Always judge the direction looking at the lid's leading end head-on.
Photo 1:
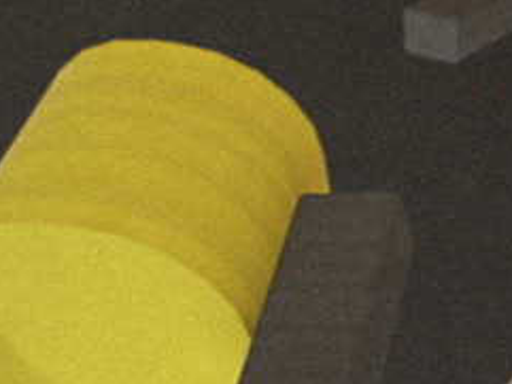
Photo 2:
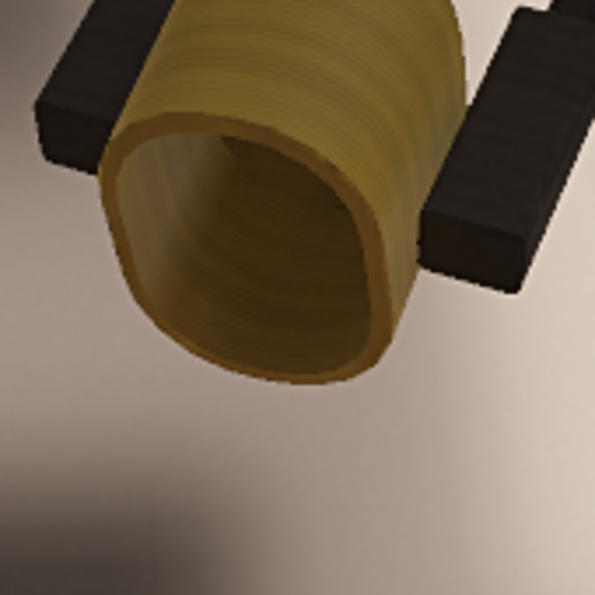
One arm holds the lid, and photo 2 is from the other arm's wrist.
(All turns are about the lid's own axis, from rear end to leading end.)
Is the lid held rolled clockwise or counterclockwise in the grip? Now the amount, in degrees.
Counterclockwise, 7°
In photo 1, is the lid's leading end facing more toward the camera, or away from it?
Away
